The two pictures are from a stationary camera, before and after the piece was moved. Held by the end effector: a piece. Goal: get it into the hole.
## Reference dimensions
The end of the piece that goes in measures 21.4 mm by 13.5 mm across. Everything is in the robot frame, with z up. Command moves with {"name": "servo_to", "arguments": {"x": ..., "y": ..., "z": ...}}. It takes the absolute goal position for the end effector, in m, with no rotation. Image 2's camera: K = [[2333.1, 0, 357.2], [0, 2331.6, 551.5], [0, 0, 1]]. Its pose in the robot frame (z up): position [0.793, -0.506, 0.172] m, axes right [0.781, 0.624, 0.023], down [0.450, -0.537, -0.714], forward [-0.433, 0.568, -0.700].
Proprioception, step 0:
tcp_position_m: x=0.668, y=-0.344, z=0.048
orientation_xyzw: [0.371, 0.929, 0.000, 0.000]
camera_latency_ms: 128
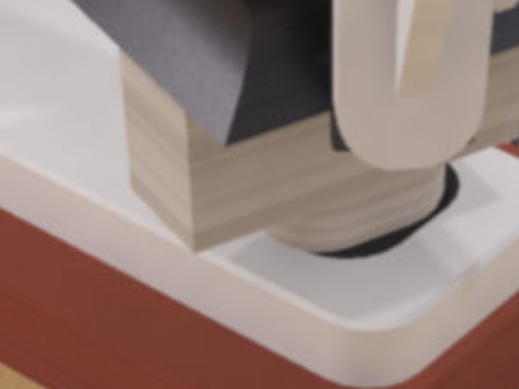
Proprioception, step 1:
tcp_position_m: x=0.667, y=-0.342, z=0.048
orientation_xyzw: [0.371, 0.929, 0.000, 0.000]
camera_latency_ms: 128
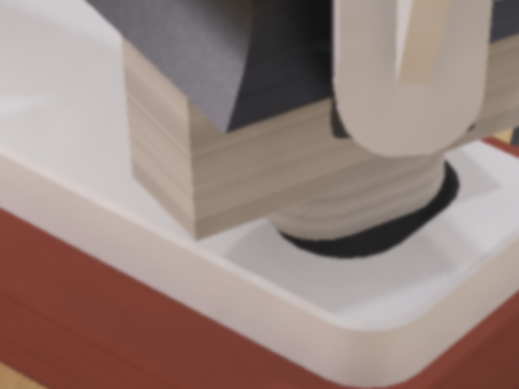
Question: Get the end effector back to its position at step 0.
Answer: {"name": "servo_to", "arguments": {"x": 0.668, "y": -0.344, "z": 0.048}}
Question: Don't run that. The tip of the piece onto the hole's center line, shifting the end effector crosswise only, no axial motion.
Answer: {"name": "servo_to", "arguments": {"x": 0.667, "y": -0.339, "z": 0.048}}
